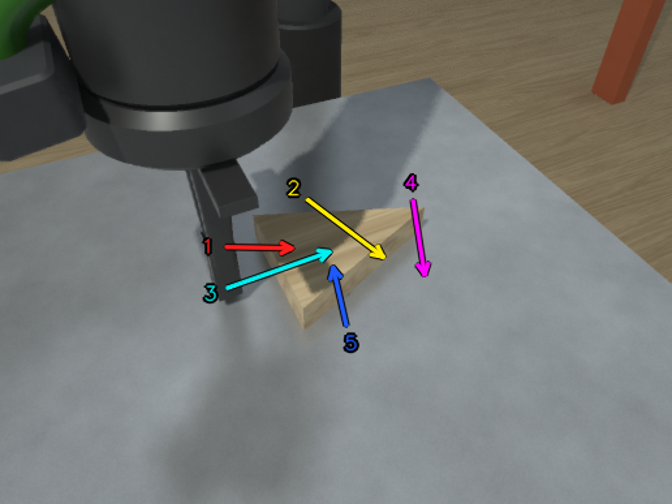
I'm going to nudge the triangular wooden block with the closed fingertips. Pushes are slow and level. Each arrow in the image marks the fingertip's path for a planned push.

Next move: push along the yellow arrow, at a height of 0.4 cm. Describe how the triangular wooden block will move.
It slides, and turns clockwise by about 35° (seen from above).
